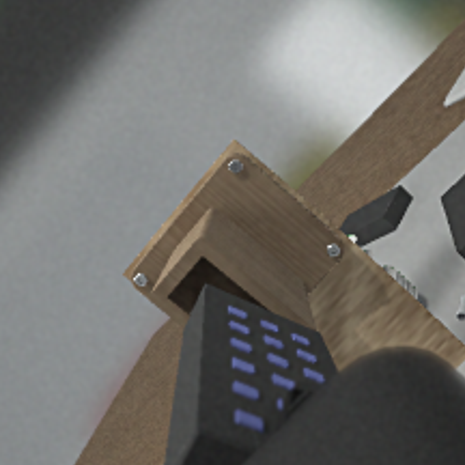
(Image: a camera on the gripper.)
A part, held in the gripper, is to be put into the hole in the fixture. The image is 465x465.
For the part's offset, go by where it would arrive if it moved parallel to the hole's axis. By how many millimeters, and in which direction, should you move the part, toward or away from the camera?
2.6 mm toward the camera

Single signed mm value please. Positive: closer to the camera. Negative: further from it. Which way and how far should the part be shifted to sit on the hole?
2.6

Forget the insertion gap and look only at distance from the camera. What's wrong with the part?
Too far from the camera.

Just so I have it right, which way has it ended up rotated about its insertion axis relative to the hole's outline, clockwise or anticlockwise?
Anticlockwise

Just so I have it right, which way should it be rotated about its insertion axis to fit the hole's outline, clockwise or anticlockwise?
Clockwise

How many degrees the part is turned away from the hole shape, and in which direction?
15° counterclockwise

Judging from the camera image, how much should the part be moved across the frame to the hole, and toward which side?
5.9 mm toward the left

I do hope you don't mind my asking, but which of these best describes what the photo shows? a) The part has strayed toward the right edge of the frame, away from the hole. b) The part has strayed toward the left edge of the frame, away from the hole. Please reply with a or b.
a

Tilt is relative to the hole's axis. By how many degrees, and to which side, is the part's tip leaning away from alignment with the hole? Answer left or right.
3 degrees, left

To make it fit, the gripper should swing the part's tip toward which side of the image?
Right
